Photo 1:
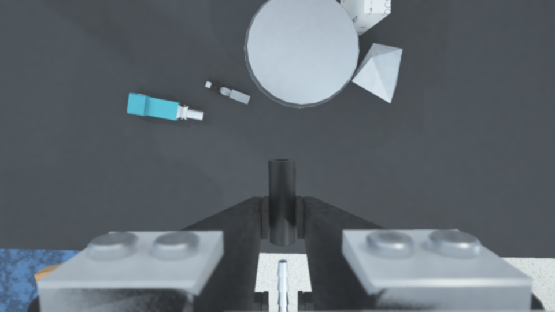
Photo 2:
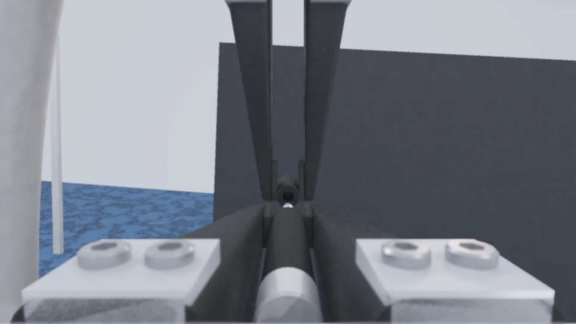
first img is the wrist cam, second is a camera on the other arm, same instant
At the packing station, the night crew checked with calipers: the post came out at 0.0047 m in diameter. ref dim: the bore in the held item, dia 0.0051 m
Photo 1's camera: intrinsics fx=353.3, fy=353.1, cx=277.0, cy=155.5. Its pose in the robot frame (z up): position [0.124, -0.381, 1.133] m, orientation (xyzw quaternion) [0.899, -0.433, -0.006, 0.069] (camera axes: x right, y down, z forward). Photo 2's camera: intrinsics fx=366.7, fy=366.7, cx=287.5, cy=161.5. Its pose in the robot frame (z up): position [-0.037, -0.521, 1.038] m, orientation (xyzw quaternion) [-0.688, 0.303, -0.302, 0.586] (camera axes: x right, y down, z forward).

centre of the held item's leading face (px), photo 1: [282, 241]
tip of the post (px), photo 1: [282, 261]
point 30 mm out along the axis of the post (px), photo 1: [282, 187]
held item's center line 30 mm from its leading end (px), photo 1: [281, 165]
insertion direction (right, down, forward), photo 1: [0.01, 0.99, 0.11]
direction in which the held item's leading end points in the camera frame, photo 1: [0.01, 0.99, 0.11]
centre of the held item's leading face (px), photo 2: [288, 196]
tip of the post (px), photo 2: [287, 207]
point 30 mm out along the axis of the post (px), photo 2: [287, 193]
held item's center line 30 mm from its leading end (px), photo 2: [288, 184]
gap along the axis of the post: 9 mm
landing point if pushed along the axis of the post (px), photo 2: [288, 200]
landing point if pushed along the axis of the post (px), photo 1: [282, 264]
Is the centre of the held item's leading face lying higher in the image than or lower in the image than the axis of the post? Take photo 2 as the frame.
higher
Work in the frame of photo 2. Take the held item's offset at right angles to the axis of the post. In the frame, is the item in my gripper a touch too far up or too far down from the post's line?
up
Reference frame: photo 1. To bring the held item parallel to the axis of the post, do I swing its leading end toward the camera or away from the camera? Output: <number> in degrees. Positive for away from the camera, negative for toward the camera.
0
